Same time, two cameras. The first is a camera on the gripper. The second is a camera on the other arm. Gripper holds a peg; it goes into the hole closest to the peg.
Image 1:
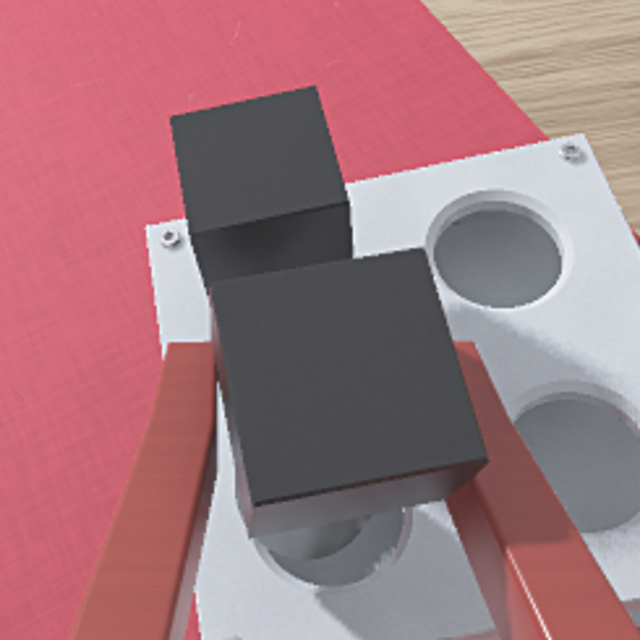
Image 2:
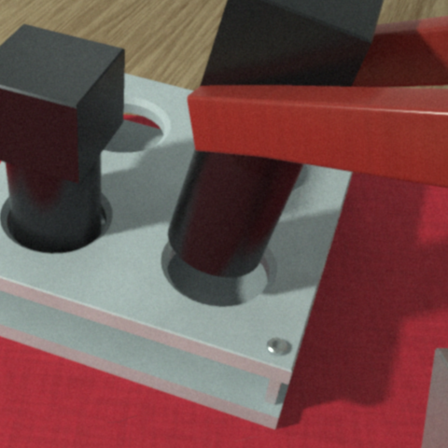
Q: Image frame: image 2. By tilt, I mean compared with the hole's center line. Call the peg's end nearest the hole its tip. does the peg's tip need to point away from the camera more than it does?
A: yes

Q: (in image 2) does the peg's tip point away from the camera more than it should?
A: no

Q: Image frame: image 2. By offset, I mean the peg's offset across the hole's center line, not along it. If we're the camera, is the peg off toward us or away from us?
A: toward us

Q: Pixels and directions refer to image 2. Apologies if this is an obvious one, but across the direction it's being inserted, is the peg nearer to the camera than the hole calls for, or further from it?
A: nearer

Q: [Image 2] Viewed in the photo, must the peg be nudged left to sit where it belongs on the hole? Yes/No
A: No

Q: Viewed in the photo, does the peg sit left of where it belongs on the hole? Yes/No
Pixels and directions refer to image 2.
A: Yes

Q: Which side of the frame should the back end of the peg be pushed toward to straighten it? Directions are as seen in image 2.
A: Left

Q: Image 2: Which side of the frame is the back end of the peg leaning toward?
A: Right
